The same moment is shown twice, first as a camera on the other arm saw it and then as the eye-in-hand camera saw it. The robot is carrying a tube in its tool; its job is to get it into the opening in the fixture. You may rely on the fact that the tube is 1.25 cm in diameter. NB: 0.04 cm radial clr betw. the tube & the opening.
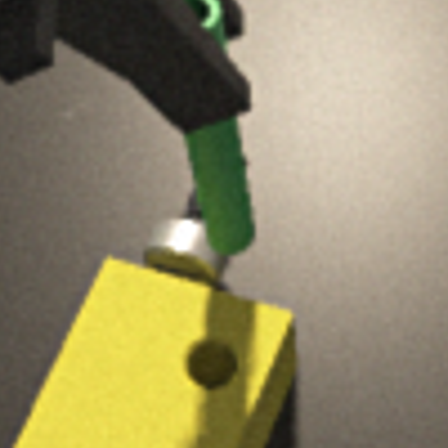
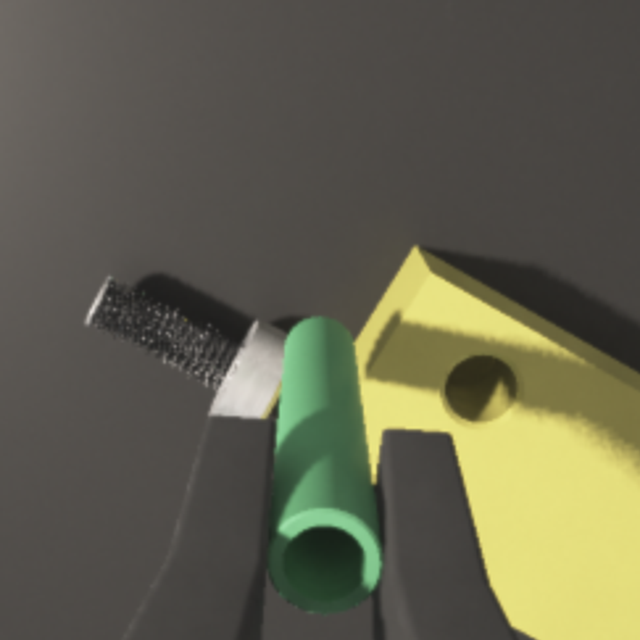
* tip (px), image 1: (231, 234)
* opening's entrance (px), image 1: (211, 362)
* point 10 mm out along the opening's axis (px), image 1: (206, 344)
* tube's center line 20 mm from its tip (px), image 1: (222, 189)
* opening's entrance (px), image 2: (481, 390)
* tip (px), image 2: (319, 350)
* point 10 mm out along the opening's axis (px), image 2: (490, 407)
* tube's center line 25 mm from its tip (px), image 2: (320, 394)
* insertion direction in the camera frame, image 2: [0.08, -0.26, 0.96]
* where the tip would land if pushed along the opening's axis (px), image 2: (319, 337)
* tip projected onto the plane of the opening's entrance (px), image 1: (234, 254)
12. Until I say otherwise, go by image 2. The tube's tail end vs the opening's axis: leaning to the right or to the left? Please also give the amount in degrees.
1° left
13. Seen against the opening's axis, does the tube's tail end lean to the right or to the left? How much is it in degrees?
1° left
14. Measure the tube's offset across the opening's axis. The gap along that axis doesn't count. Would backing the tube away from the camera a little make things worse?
No
